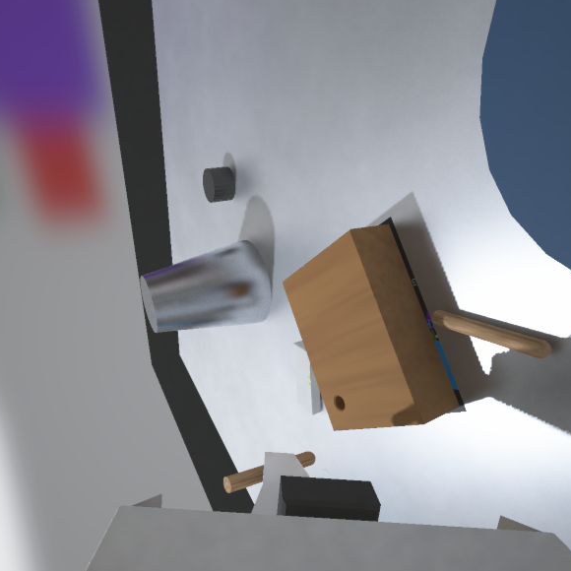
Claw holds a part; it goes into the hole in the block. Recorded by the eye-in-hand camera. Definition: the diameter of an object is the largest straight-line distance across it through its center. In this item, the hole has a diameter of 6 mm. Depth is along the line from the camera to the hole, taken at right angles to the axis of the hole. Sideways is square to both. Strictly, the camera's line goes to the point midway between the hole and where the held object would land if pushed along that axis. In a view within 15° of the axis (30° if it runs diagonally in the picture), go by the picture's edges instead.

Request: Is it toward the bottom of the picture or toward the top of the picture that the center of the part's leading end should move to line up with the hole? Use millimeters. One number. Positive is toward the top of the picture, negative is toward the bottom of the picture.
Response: 14.5

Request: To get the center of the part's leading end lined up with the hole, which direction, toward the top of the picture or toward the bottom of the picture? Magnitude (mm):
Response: Up, 14.5 mm

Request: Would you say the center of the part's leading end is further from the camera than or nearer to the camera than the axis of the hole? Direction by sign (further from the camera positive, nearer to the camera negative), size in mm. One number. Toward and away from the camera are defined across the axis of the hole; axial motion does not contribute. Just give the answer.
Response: -4.7

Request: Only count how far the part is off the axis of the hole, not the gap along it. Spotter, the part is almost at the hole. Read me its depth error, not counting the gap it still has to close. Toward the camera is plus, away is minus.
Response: +4.7 mm

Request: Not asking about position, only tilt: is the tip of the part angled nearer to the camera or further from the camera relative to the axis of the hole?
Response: Further

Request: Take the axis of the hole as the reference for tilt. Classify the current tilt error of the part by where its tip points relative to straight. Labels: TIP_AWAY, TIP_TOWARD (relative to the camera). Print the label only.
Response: TIP_AWAY

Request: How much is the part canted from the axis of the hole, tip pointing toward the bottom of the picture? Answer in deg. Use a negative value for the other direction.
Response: 6

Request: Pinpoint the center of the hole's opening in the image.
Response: (339, 403)

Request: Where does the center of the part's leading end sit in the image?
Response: (313, 456)

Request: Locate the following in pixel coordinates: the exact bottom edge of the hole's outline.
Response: (342, 410)

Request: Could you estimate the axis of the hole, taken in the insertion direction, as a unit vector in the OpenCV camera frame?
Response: [0.85, -0.22, 0.48]

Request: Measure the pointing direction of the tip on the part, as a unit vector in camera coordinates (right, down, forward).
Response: [0.83, -0.08, 0.55]

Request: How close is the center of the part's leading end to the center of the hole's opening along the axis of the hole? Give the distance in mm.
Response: 24.0 mm

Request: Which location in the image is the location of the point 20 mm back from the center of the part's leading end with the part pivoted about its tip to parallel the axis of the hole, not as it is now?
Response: (267, 478)

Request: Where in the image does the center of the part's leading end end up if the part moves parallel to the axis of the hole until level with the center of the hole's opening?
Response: (361, 434)
